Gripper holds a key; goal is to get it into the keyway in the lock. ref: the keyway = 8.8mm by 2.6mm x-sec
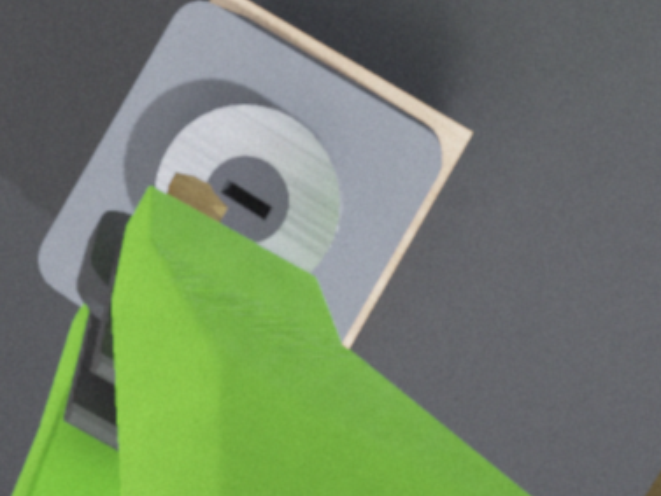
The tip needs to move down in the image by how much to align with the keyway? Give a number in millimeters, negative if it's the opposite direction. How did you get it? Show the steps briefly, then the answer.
Tip at [198, 186], keyway at [246, 199]
Gap along the axis ≈ 31.9 mm
Pushed straight in, it lands at [230, 172]
Its miss has a component of 26.5 px up in the image
Scale that way ≈ 6.09 px/mm
Offset = 26.5 / 6.09 = 4.4 mm
So: +4.4

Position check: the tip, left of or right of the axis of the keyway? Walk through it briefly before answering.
Tip at [198, 186], keyway at [246, 199]
Gap along the axis ≈ 31.9 mm
Pushed straight in, it lands at [230, 172]
Its miss has a component of 15.8 px left
Scale that way ≈ 5.91 px/mm
Offset = 15.8 / 5.91 = 2.7 mm
So: Left

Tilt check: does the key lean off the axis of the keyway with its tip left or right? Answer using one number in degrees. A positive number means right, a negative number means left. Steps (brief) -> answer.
Tip at [198, 186]
10 mm back along its center line: [197, 208]
If it were straight, that would be at [185, 191]
The difference has a component of 10.5 px right
At about 7.14 px/mm, that's 10.5 / 7.14 = 1.5 mm
Its back end leans asin(1.5 / 10) = 9° that way, so its tip points left
So: -9

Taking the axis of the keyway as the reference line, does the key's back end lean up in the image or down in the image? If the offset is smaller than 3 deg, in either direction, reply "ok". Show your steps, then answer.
Tip at [198, 186]
10 mm back along its center line: [197, 208]
If it were straight, that would be at [185, 191]
The difference has a component of 16.8 px down in the image
At about 7.42 px/mm, that's 16.8 / 7.42 = 2.3 mm
Its back end leans asin(2.3 / 10) = 13° that way, so its tip points up in the image
So: Down

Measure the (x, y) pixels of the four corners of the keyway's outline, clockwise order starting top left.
[227, 178], [272, 207], [264, 220], [219, 192]

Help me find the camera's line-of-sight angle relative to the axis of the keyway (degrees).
9

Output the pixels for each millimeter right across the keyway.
5.9
